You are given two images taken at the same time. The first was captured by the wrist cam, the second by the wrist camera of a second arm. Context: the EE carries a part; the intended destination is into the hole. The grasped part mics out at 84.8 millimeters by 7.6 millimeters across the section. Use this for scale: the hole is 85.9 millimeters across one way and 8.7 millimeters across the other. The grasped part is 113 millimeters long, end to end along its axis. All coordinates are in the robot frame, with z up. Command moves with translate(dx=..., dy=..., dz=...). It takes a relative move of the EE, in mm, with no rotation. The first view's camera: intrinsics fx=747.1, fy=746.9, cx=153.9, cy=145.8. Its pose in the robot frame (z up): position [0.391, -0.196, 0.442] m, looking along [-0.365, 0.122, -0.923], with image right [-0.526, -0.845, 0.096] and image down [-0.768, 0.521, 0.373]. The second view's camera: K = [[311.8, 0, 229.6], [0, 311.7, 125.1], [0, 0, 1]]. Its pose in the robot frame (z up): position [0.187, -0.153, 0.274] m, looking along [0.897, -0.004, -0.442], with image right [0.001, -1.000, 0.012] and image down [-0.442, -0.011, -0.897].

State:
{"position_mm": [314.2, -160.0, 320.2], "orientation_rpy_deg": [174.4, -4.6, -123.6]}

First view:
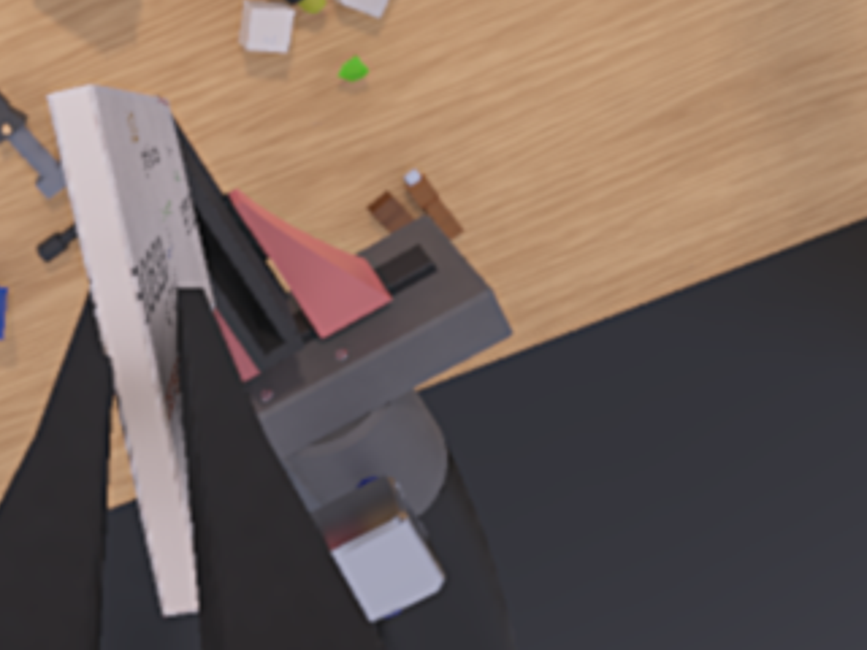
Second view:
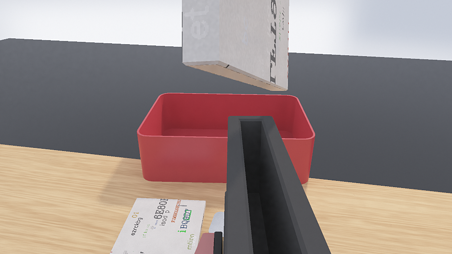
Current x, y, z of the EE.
[314.2, -160.0, 320.2]
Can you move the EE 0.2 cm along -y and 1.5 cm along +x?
translate(dx=15.0, dy=-2.0, dz=0.0)
